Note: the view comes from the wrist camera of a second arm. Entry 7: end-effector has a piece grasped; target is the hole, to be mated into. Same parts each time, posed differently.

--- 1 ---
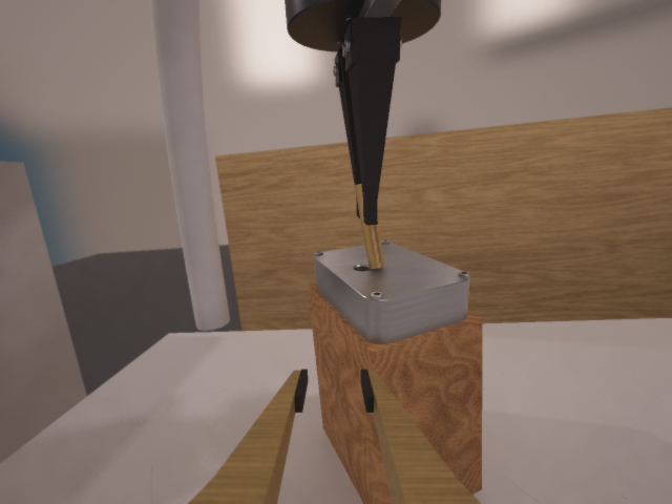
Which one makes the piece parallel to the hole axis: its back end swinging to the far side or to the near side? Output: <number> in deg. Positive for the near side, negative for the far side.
+9

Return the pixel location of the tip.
(377, 266)

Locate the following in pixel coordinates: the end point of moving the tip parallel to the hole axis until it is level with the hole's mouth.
(377, 269)

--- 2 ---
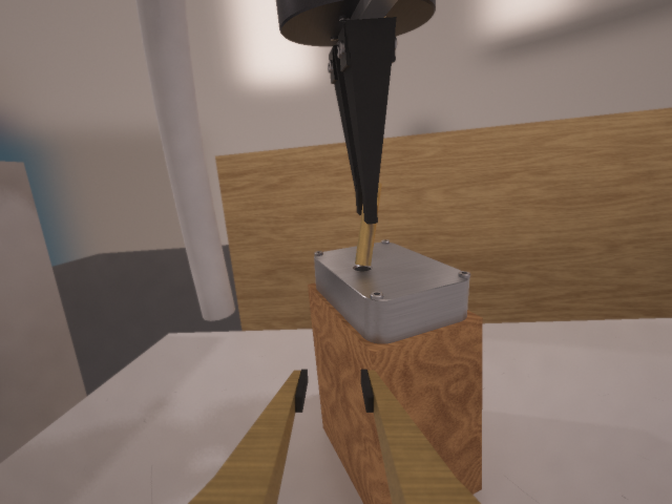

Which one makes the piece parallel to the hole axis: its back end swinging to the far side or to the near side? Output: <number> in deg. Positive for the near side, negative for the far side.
+19

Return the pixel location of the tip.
(362, 265)

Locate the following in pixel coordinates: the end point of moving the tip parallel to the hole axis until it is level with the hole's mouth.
(362, 270)

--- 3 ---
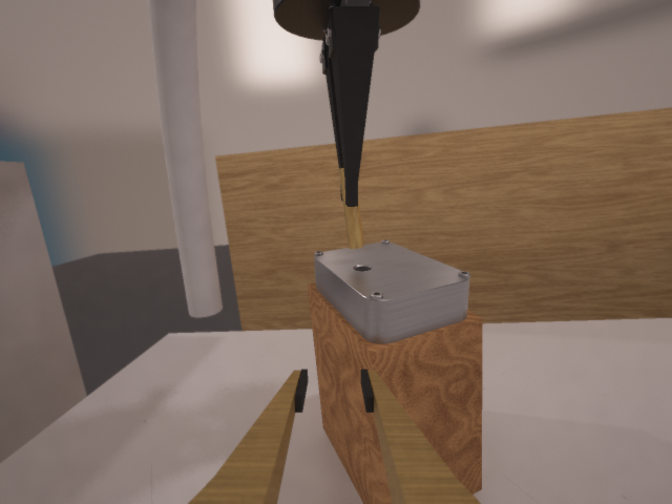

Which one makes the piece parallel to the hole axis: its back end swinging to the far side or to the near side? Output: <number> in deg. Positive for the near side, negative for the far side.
+1

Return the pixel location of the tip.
(356, 246)

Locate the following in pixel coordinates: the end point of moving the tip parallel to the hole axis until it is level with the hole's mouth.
(356, 261)

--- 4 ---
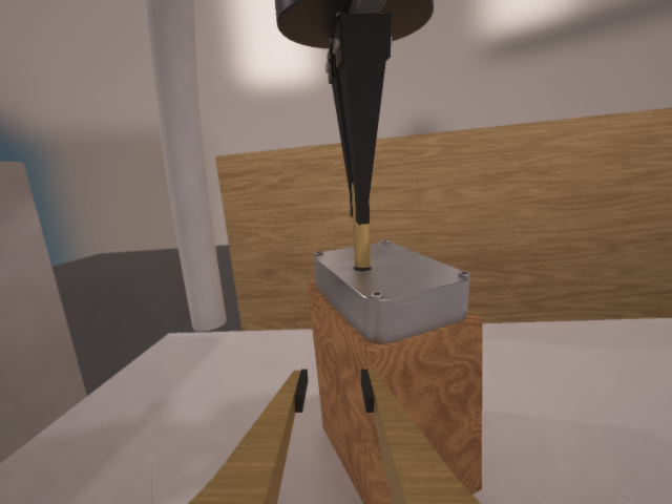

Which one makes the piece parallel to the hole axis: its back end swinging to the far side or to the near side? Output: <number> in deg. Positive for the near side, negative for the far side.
0

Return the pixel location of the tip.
(362, 265)

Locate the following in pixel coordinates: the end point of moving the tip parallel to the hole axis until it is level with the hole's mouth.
(362, 267)

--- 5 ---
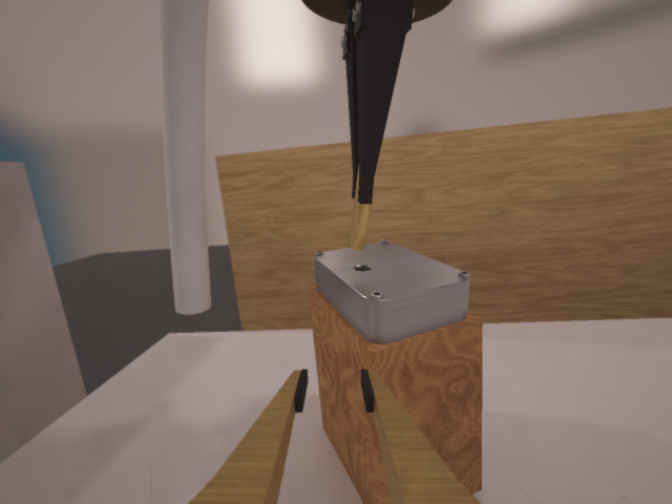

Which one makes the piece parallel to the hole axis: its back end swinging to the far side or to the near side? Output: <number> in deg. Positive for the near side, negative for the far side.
-2

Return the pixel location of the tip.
(356, 247)

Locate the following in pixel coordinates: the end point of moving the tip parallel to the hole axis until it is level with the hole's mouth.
(357, 268)

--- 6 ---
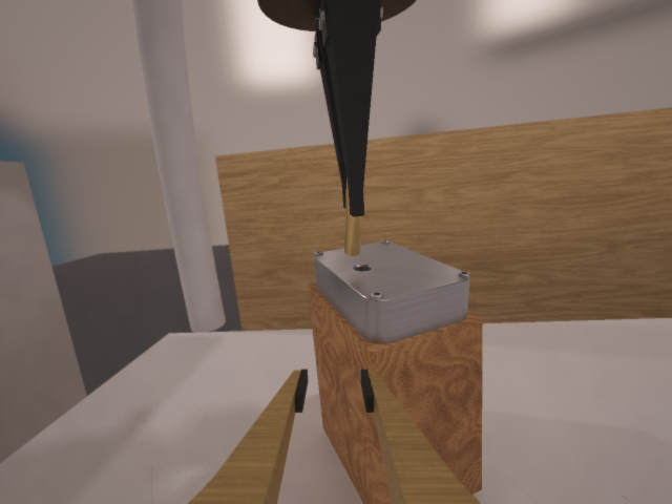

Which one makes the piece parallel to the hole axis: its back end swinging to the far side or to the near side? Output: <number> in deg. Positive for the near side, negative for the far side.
-18

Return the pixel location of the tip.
(352, 251)

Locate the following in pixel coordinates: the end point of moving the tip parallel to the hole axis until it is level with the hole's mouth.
(353, 266)

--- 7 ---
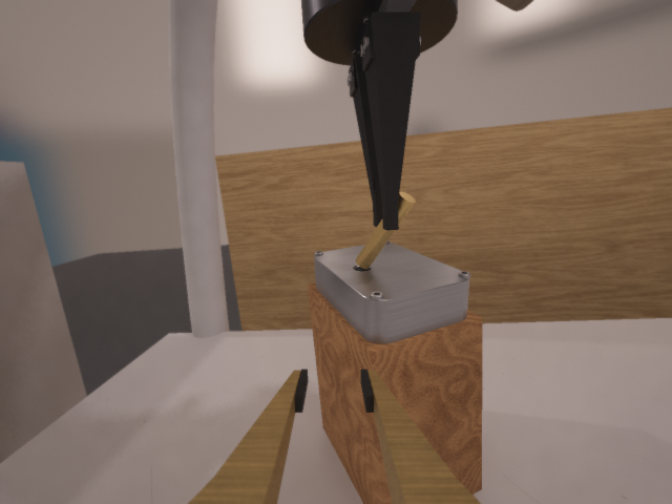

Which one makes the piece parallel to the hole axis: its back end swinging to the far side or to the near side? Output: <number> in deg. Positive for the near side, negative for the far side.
-19

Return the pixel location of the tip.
(362, 263)

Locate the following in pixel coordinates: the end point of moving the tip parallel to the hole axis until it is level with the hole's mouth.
(362, 267)
